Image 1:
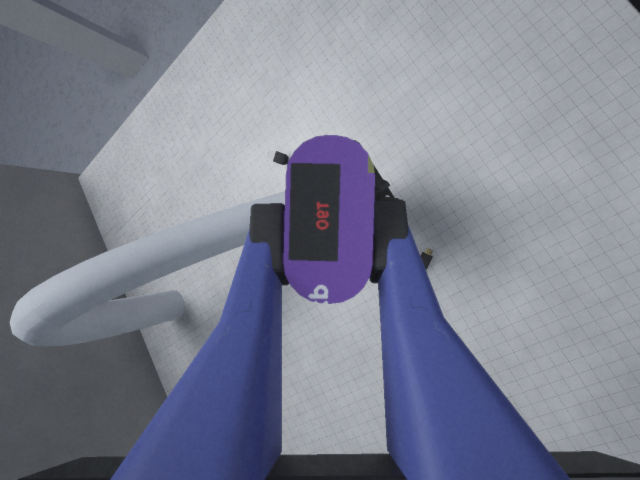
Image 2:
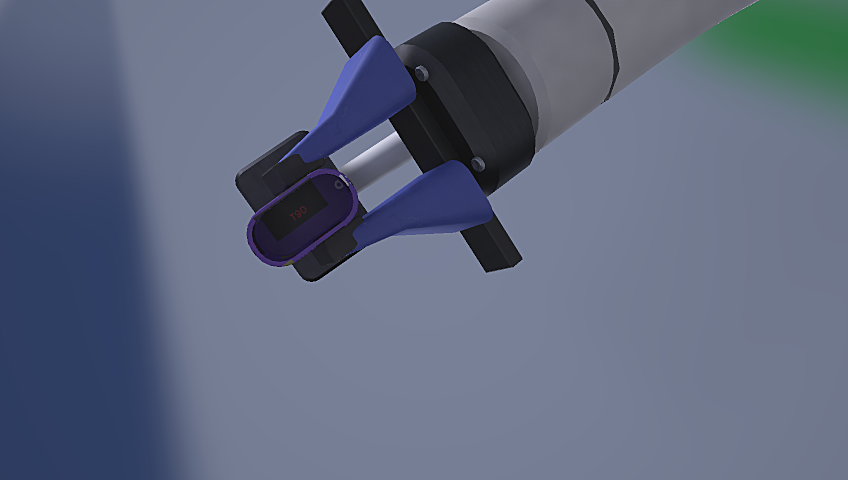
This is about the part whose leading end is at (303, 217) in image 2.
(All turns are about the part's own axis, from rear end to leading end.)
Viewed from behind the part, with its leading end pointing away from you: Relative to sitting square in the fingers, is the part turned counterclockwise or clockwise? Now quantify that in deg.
Clockwise, 3°
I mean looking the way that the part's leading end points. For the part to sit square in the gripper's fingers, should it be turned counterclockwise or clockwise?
Counterclockwise
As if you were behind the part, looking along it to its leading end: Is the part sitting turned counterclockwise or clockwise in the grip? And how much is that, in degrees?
Clockwise, 3°
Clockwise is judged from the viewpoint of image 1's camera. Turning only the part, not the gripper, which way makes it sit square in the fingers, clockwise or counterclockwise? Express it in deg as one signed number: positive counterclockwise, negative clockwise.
+3
